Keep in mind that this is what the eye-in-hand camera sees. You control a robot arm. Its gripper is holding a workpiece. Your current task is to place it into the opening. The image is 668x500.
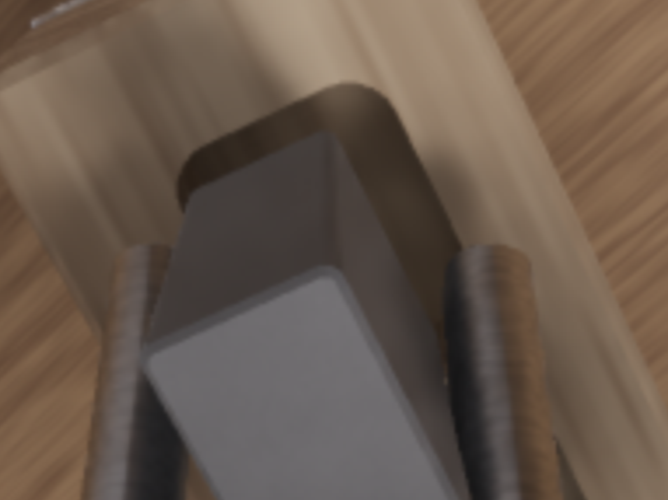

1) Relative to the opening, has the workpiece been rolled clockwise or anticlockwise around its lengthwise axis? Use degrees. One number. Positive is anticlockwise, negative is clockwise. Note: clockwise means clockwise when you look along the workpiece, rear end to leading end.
0
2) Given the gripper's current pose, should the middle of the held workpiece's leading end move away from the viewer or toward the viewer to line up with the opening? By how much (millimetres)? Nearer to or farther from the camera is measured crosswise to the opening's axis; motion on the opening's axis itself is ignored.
toward, 0.1 mm
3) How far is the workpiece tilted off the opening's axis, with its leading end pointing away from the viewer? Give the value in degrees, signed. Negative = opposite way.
0
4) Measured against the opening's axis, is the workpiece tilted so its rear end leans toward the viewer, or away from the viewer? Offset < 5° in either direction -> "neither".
neither
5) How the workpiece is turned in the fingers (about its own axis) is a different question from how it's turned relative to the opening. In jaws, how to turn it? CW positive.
+26°
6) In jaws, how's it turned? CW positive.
-26°
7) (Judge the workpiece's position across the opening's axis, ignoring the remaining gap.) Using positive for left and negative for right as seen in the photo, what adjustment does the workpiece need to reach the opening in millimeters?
-2.4 mm
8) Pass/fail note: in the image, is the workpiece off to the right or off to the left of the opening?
Off to the left
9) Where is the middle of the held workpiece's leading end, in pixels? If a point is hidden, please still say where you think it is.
[314, 269]
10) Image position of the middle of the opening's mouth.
[338, 259]
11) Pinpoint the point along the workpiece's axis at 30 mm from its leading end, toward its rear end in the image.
[312, 403]
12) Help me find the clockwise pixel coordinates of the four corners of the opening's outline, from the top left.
[157, 167], [373, 64], [512, 348], [305, 441]
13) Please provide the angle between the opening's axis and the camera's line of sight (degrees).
20°
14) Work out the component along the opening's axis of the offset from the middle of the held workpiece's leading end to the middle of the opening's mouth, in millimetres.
2.9 mm
